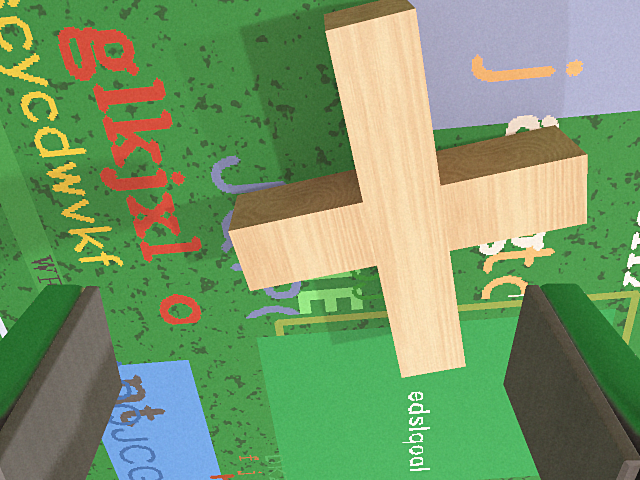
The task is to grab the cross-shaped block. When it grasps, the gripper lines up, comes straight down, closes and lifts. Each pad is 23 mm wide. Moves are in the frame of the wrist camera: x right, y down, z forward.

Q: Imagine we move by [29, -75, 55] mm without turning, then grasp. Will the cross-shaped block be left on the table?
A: No

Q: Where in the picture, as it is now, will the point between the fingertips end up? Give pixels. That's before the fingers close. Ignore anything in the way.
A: [419, 33]

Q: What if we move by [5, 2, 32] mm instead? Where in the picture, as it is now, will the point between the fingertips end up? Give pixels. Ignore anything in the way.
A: [337, 321]
